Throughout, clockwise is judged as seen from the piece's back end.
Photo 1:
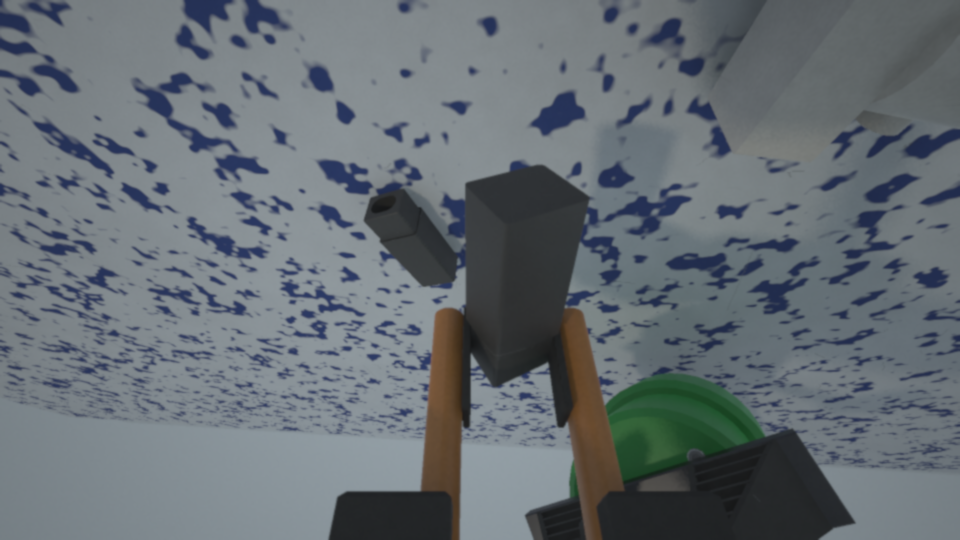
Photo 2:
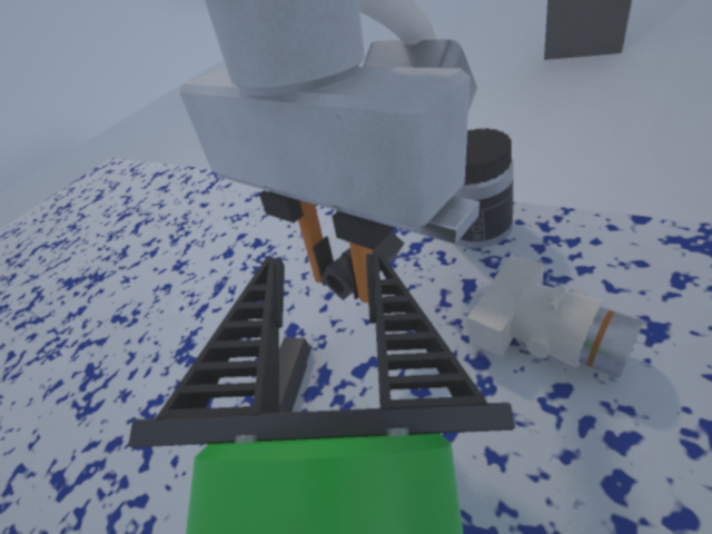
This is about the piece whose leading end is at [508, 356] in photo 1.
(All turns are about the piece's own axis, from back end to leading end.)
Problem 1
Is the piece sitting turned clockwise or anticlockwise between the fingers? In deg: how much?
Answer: anticlockwise, 28.0°
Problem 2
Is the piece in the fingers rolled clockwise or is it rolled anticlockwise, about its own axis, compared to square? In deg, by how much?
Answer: anticlockwise, 28.0°
